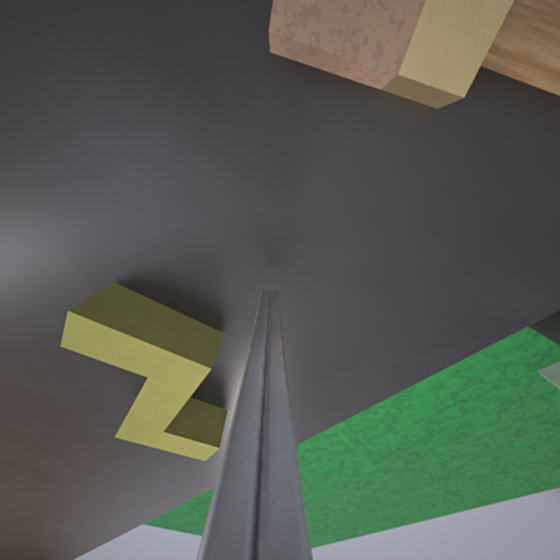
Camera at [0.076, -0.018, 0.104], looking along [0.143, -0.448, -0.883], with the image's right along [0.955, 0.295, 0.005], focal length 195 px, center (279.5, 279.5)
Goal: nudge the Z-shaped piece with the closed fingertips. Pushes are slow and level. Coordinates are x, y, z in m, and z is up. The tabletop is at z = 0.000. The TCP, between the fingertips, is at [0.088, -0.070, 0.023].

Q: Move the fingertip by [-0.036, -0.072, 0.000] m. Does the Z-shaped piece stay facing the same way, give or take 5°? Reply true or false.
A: true

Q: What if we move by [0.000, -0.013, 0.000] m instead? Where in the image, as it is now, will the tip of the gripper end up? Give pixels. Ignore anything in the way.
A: [263, 318]

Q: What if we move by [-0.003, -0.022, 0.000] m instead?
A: [253, 329]
